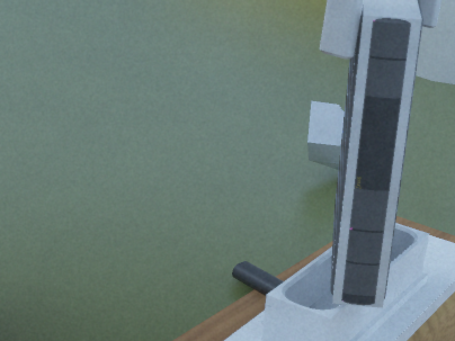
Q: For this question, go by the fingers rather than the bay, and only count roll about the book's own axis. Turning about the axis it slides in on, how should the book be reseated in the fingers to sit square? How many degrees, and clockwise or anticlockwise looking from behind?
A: 26 degrees clockwise

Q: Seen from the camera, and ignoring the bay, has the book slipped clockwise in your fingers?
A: No

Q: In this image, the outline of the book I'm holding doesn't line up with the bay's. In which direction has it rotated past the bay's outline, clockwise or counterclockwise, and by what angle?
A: Counterclockwise, 26°.

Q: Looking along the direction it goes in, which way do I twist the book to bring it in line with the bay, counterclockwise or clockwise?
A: Twist it 26° clockwise.

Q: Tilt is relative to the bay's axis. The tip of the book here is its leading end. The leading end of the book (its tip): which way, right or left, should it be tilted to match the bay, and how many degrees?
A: Left, 2°

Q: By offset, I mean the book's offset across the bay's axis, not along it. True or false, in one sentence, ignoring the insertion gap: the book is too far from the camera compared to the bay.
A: False, it is not too far from the camera.
